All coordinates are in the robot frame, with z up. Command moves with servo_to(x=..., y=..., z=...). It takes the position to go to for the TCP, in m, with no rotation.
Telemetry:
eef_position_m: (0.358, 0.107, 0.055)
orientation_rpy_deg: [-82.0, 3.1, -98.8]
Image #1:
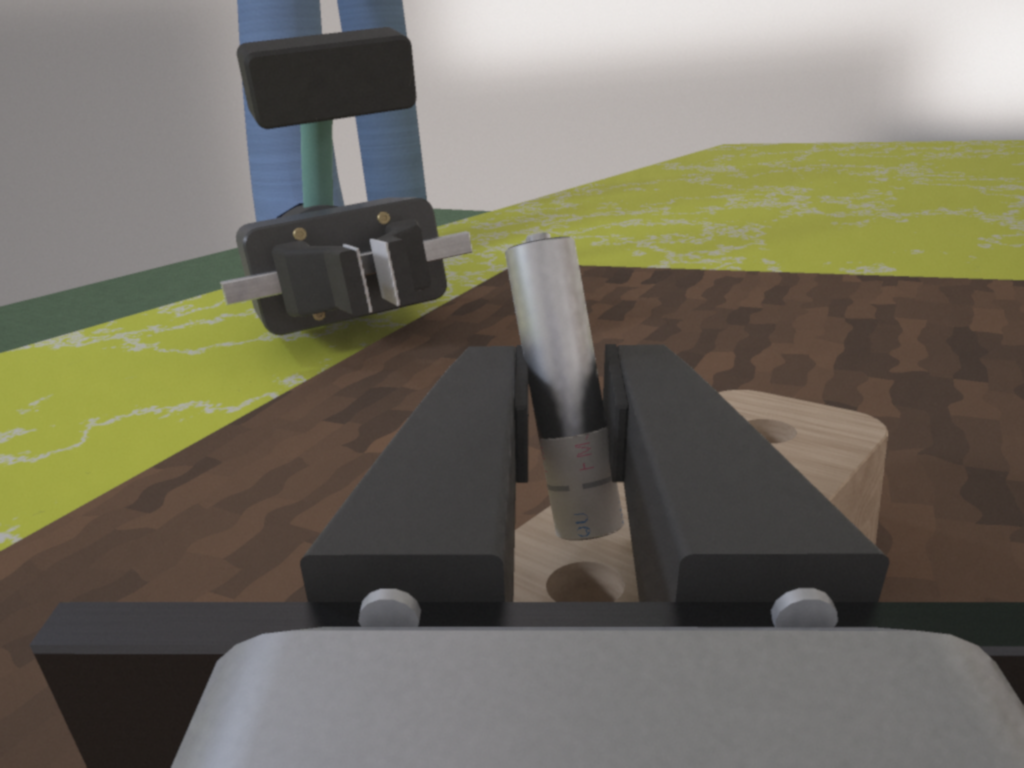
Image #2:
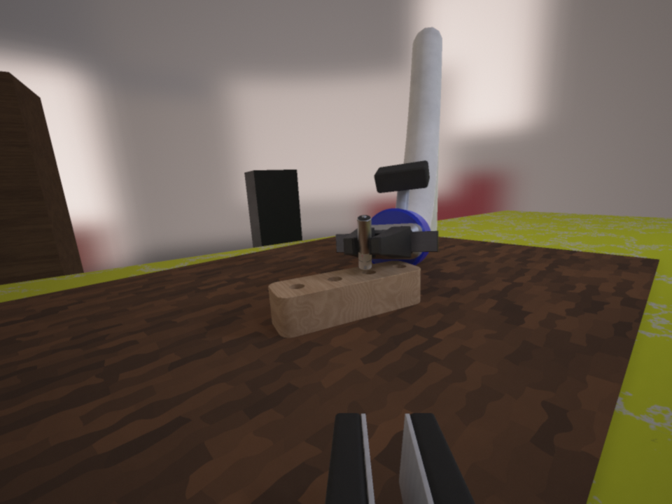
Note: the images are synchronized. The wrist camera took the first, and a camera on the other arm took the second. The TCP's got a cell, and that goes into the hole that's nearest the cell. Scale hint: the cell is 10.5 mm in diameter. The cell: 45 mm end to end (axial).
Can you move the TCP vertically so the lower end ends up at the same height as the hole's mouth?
servo_to(x=0.358, y=0.107, z=0.049)
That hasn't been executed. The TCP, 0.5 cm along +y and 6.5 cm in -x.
servo_to(x=0.293, y=0.112, z=0.055)
